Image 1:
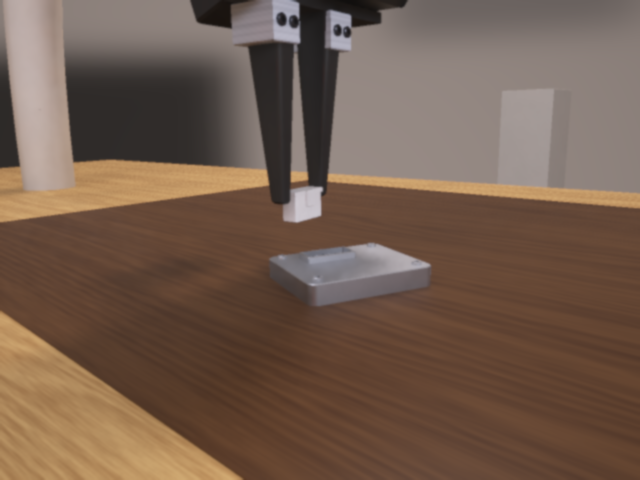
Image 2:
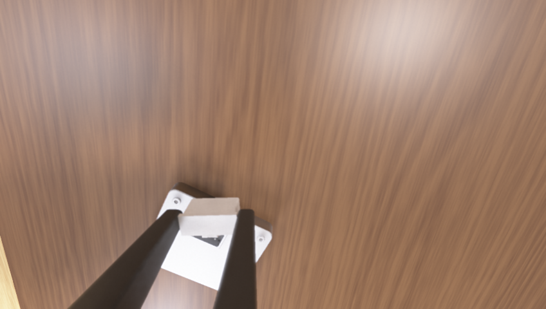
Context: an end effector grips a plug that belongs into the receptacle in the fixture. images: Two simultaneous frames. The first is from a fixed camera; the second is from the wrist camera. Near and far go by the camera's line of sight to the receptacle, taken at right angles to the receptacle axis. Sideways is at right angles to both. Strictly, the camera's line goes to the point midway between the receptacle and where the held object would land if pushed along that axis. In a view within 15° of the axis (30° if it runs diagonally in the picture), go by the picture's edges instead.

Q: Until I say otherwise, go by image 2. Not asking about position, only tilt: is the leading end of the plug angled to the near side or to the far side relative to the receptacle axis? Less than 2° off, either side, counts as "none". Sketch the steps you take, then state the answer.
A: If it were straight, the plug would be seen about 33° from end-on
It's seen about 33° from end-on
Its tail end leans 33 - 33 = 0°
Answer: none
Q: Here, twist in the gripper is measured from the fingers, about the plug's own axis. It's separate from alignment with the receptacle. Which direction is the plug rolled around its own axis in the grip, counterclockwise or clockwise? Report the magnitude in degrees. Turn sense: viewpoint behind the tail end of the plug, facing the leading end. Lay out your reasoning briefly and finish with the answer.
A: Across its leading end, its midline runs from (192, 206) to (239, 205)
Square in the fingers, that would run from (192, 206) to (239, 206)
So it's rolled about 2° counterclockwise
Answer: 2° counterclockwise
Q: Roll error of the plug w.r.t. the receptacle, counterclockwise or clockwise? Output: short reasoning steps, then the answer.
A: Across its leading end, its midline runs from (192, 206) to (239, 205)
Matched to the receptacle, that would run from (193, 196) to (237, 216)
So it's rolled about 30° counterclockwise
Answer: Counterclockwise
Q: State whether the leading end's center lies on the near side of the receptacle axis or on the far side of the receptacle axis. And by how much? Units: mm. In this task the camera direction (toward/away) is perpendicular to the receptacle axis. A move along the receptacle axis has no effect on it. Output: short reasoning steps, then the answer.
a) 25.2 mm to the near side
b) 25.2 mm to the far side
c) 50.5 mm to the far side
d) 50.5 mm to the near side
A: Image 2: leading end at (216, 206), receptacle at (202, 233)
Image 1: leading end at (302, 218), receptacle at (327, 251)
Let g be the gap along the axis, d the offset away from image 2's camera, and s the offset to the right in image 2
s ≈ 1.3 mm
In image 2 it looks -12.4 mm out along the axis: 0.63 g + 0.78 d - 0.01 s = -12.4
In image 1 it looks 16.7 mm out along the axis: 0.97 g - 0.21 d + 0.12 s = 16.7
Solving: g = 11.6 mm, d = -25.2 mm
Answer: a
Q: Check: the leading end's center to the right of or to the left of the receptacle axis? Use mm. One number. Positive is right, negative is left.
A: +1.3
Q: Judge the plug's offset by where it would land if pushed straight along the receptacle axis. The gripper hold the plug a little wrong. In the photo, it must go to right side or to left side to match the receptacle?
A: Left side
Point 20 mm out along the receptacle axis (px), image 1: (326, 208)
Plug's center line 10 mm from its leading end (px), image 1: (302, 198)
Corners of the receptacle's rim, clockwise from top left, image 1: (301, 252), (343, 246), (352, 250), (309, 256)
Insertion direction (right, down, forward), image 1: [0.02, 0.98, 0.22]
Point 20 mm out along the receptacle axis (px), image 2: (190, 261)
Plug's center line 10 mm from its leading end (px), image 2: (210, 219)
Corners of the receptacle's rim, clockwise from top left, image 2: (185, 217), (225, 234), (217, 247), (179, 231)
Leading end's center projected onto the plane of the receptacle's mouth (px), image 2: (220, 193)
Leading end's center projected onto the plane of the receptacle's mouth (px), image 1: (303, 241)
